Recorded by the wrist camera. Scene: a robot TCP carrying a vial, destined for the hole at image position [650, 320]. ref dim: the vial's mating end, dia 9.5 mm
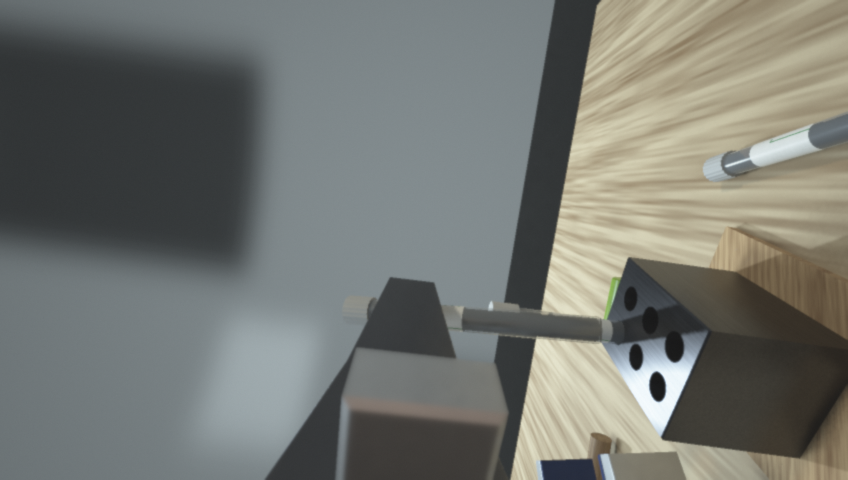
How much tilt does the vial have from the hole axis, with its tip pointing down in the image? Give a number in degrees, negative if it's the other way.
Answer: -4
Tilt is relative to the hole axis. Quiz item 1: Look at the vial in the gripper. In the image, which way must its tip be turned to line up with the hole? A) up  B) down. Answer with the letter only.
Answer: B
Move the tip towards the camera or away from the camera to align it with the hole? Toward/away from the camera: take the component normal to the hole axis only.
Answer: Away
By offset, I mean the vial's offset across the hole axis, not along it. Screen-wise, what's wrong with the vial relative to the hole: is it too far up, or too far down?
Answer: It's too far down on the screen.
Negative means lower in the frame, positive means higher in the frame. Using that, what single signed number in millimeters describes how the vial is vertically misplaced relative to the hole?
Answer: -5.8 mm
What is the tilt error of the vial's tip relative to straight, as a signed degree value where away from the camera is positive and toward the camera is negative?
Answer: -18°
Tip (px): [600, 330]
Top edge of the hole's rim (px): [650, 306]
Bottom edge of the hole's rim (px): [649, 334]
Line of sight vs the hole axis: 60 deg
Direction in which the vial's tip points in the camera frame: [0.95, 0.02, -0.30]
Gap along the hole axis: 20.3 mm
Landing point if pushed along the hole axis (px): [658, 338]
